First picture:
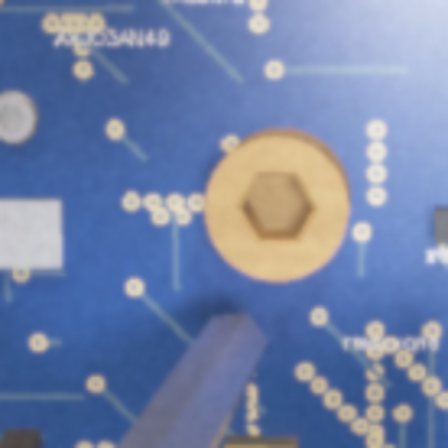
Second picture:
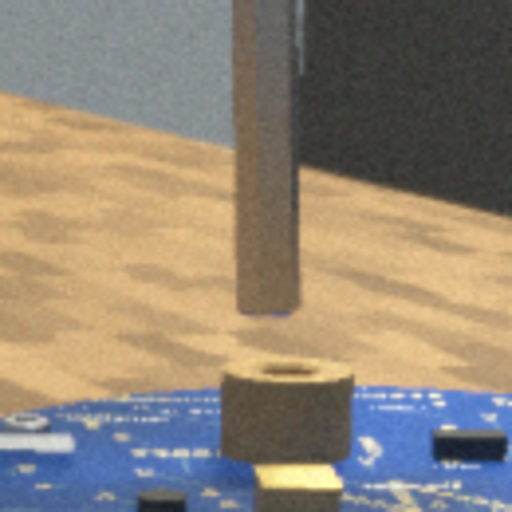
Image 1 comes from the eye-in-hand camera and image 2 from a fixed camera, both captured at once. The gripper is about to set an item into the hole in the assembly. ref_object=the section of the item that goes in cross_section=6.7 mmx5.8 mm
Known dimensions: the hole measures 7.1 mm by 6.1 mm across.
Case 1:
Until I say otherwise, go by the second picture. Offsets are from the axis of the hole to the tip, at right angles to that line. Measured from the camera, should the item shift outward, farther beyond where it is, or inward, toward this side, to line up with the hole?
Outward
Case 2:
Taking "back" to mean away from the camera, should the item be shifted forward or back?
back
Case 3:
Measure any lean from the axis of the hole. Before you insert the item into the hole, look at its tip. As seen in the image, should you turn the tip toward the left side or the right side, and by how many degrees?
The left side, 2.4 degrees
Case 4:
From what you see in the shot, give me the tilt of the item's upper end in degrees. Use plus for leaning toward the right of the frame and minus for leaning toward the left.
-2.4°
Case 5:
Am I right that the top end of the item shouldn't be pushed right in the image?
No
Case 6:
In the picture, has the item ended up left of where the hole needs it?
Yes
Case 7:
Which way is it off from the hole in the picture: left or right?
Left
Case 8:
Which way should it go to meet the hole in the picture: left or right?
Right
